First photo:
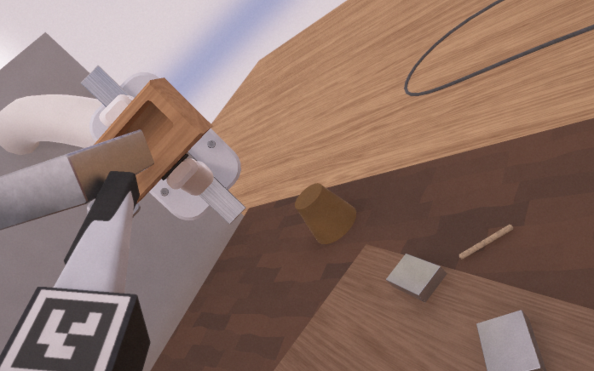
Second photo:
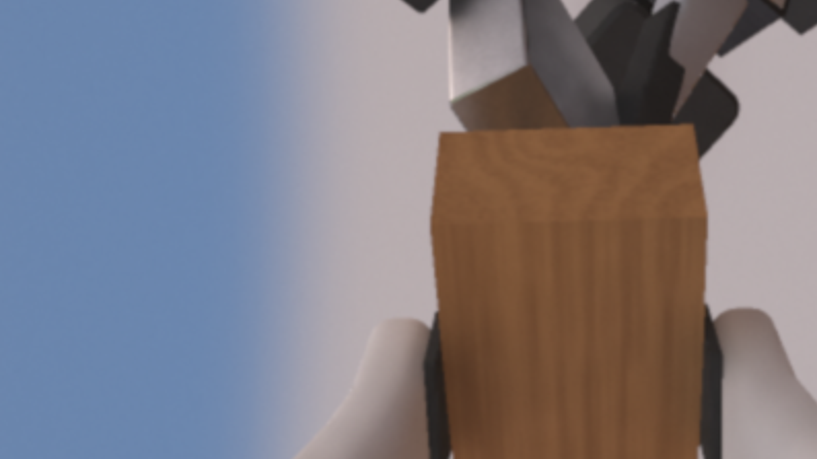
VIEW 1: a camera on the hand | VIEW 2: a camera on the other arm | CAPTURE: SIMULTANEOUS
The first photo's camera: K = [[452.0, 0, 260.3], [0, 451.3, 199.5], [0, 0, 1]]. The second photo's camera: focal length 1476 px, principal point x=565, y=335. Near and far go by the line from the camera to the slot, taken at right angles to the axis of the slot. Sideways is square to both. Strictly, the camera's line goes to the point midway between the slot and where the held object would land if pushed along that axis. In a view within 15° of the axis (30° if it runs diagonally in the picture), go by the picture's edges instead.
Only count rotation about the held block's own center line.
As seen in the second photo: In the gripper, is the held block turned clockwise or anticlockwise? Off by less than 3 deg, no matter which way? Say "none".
Clockwise
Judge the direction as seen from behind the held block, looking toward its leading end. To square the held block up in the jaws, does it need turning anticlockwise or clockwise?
Clockwise
